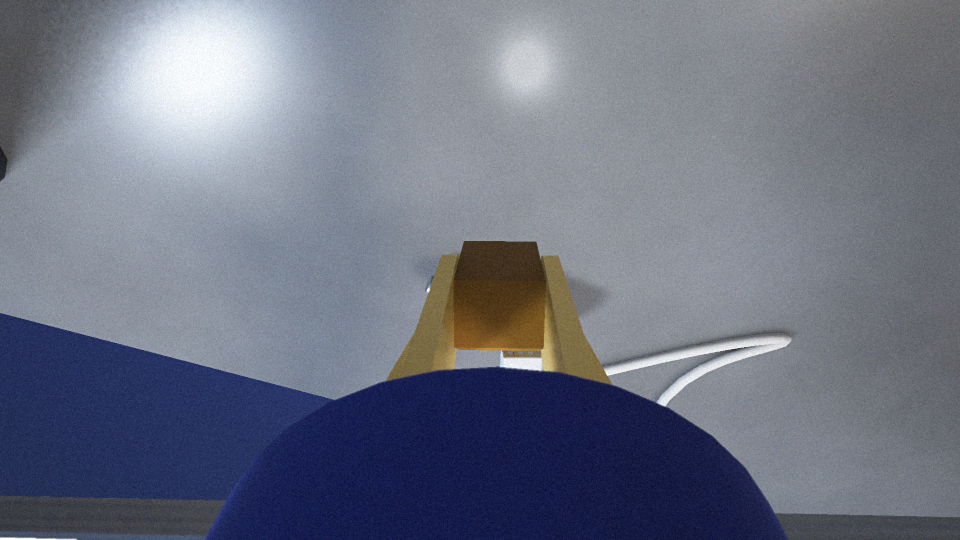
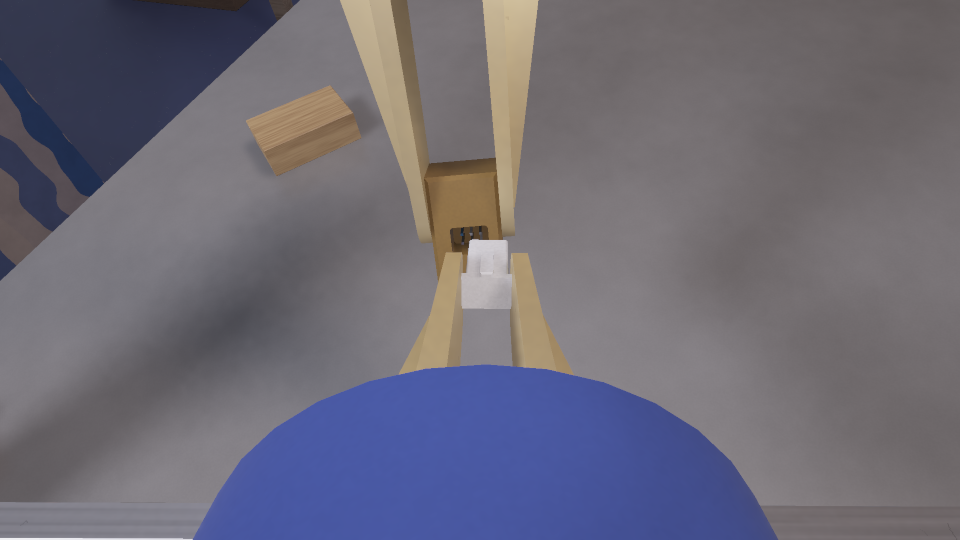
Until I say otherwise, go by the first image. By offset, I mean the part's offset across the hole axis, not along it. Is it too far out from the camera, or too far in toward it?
Too far out from the camera, 0.8 mm.
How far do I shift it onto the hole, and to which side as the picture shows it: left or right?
4.9 mm to the left
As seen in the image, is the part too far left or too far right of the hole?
Too far right
